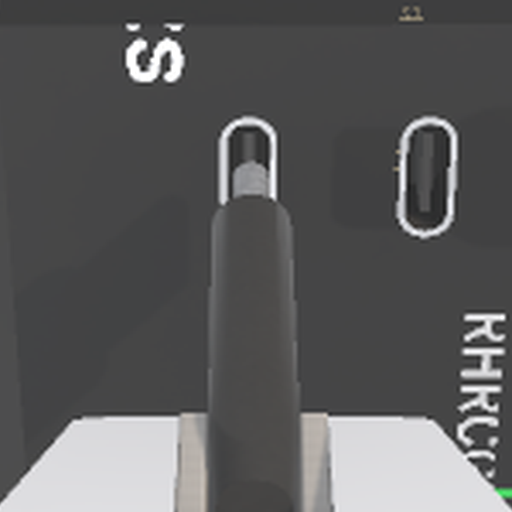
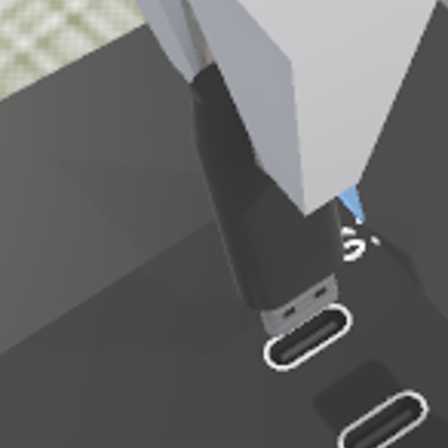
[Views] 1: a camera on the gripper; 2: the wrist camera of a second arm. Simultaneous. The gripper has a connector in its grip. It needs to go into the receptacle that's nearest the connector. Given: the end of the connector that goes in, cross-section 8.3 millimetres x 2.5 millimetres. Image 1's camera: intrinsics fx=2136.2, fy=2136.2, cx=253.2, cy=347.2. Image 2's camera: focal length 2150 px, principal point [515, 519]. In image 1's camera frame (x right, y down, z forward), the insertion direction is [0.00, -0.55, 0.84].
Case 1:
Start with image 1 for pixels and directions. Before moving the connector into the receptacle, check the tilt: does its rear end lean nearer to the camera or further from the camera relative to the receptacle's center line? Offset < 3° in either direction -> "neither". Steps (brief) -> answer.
If it were straight, the connector would be seen about 30° from end-on
It's seen about 30° from end-on
Its rear end leans 30 - 30 = 0°
So: neither

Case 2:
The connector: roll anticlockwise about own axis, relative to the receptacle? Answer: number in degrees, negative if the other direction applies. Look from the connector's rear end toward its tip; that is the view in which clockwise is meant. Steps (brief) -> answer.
Across its tip, its midline runs from [233, 212] to [268, 212]
Matched to the receptacle, that would run from [233, 212] to [268, 212]
So it's rolled about 0°
So: 0

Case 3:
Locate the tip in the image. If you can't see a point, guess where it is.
[251, 212]

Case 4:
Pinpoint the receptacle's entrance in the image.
[248, 178]

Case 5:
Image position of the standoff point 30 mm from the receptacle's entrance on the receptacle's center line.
[248, 412]

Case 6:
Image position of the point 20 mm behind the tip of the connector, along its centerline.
[252, 367]

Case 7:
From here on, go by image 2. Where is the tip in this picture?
[302, 311]

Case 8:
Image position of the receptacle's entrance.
[307, 336]

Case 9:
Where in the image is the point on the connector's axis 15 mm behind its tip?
[280, 226]

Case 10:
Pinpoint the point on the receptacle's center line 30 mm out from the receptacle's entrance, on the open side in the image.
[263, 161]

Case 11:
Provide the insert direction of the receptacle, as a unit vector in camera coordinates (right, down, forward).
[0.04, 0.44, 0.90]

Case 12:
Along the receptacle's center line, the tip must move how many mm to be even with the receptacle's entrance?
5.0 mm

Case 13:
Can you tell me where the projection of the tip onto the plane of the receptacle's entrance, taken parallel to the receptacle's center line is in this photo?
[308, 337]

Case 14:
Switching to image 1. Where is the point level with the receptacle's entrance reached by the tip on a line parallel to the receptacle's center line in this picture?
[251, 178]

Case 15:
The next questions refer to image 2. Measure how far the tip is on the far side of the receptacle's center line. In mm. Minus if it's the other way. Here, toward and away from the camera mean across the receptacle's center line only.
-0.2
